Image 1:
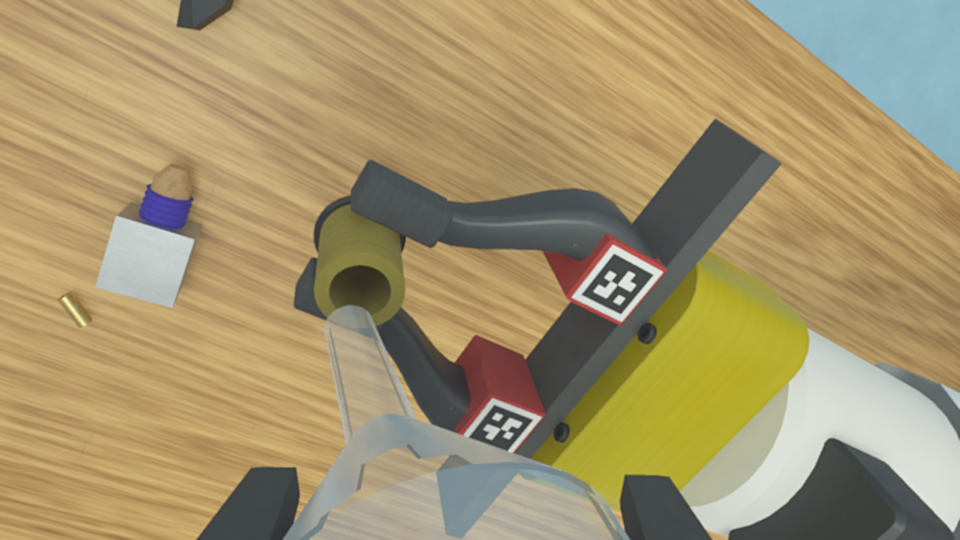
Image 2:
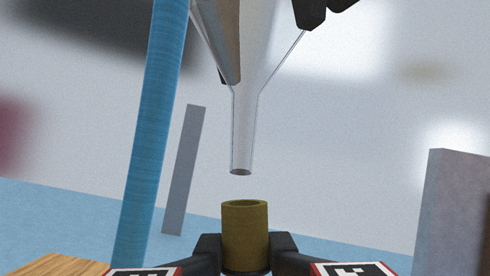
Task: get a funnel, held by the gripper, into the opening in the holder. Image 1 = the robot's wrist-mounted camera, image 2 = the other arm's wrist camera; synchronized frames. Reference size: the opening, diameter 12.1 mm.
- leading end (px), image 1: [348, 325]
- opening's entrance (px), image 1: [360, 291]
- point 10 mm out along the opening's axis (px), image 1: [360, 320]
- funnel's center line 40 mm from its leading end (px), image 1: [401, 494]
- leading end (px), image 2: [240, 172]
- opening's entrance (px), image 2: [244, 202]
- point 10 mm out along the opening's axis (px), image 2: [243, 176]
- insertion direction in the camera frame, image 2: [0.03, 1.00, -0.04]
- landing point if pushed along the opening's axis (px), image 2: [241, 202]
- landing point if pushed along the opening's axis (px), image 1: [349, 292]

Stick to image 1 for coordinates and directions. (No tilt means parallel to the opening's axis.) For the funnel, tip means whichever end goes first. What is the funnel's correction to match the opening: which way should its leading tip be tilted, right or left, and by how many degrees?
Right, 11 degrees

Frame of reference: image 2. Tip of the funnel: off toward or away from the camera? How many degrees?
Away, 9°

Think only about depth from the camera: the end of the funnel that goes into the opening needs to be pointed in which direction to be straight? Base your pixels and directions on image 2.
Toward the camera
